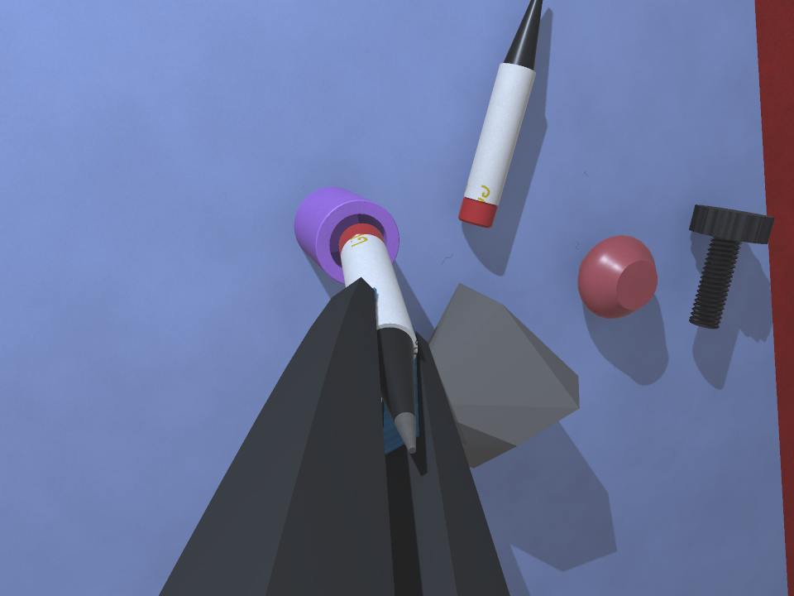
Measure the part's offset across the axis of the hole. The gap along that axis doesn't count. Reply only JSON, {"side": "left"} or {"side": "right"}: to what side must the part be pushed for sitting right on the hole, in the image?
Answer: {"side": "right"}

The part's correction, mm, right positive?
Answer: 2.8 mm

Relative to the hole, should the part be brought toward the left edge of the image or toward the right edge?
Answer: It should be brought toward the right edge.

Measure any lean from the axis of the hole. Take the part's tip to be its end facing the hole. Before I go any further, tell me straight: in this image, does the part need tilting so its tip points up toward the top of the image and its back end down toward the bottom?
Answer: No

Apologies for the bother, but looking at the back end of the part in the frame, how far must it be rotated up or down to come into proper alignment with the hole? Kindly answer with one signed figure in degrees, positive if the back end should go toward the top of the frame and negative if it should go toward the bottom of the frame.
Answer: +11°

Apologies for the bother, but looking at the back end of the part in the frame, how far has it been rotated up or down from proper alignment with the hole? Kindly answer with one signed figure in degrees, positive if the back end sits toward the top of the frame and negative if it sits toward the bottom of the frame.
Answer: -11°

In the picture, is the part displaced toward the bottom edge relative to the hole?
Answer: No

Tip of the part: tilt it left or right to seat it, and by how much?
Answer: Left by 11°

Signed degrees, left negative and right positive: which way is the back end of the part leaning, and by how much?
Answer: -11°

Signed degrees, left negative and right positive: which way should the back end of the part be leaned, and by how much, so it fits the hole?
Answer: +11°
